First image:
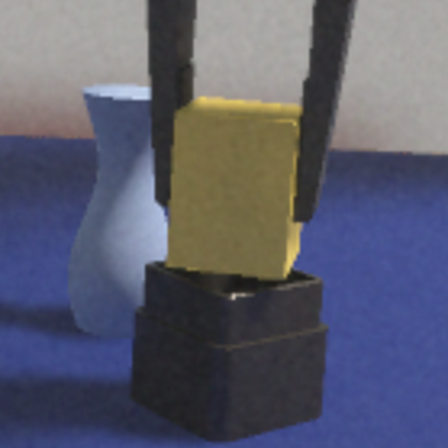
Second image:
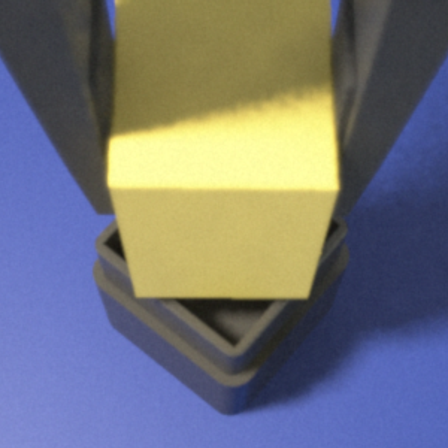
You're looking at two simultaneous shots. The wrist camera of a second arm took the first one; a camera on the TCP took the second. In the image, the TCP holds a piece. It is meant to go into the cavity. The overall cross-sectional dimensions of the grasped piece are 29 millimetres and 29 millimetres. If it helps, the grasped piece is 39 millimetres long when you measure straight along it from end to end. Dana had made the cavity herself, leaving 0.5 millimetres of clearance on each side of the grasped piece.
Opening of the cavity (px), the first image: (234, 271)
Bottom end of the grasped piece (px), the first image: (234, 260)
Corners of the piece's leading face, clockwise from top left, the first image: (191, 241), (296, 253), (282, 280), (168, 267)
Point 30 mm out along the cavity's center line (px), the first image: (241, 154)
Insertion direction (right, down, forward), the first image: [-0.06, 0.99, 0.13]
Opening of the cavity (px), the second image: (222, 234)
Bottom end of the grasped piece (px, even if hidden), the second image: (221, 220)
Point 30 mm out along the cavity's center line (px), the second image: (224, 141)
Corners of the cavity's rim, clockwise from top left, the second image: (211, 128), (340, 225), (234, 348), (102, 243)
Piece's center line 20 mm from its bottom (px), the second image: (222, 159)
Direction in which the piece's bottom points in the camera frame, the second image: [-0.04, 0.24, 0.97]
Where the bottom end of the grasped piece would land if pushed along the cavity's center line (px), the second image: (221, 228)
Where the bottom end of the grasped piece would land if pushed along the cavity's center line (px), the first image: (233, 272)
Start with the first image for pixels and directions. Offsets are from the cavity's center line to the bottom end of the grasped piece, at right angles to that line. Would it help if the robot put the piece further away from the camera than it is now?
Yes
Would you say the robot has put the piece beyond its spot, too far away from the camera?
No
